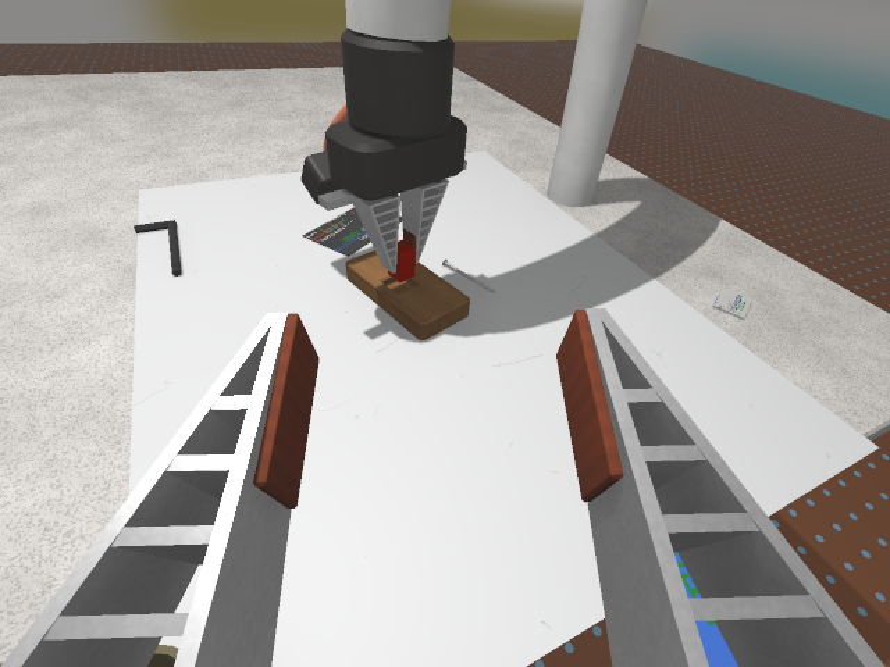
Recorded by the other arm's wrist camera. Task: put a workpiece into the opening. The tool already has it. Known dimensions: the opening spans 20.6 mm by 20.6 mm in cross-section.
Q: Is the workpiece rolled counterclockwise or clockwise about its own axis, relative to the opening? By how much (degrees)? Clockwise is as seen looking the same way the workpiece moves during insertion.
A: Hard to tell from this view: probably between 3.0 degrees clockwise and 26.0 degrees counterclockwise. A closer look or another angle would help.
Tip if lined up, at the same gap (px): [400, 272]
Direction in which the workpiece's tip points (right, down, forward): [-0.07, 0.73, 0.68]
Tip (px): [401, 275]
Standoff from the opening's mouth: 8.7 mm
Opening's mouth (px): [400, 281]
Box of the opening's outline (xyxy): [381, 271, 419, 293]
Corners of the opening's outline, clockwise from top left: [381, 280], [403, 271], [419, 283], [398, 293]
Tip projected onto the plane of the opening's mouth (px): [401, 285]
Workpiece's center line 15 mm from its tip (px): [401, 257]
